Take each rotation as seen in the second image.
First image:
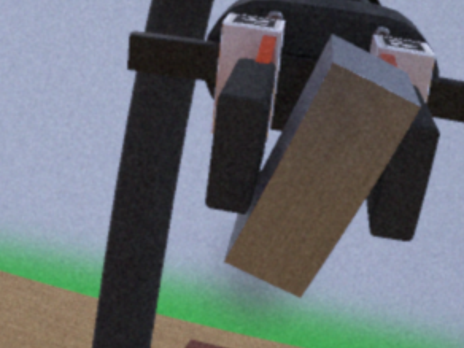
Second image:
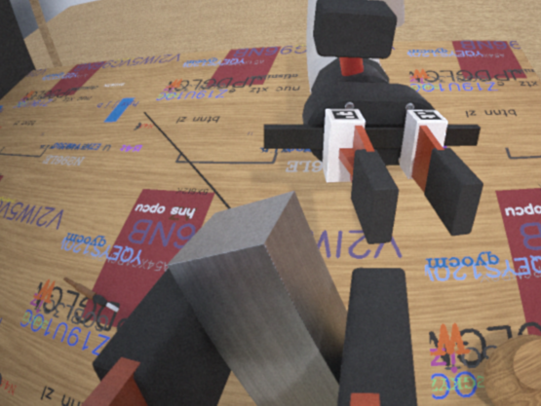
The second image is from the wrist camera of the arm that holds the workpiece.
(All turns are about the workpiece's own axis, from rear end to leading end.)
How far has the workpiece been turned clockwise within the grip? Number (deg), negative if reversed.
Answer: -18.0
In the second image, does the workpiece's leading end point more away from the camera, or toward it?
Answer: away
